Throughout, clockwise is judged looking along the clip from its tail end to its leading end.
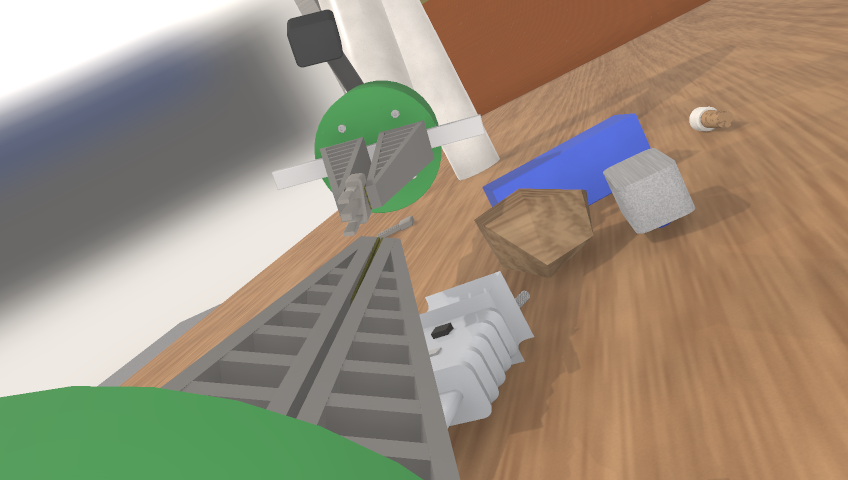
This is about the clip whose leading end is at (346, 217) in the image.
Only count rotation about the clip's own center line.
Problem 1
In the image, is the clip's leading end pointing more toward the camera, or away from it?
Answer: Toward
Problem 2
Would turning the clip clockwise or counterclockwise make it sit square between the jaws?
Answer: Clockwise
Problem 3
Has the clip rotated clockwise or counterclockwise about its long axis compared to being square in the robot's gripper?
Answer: Counterclockwise
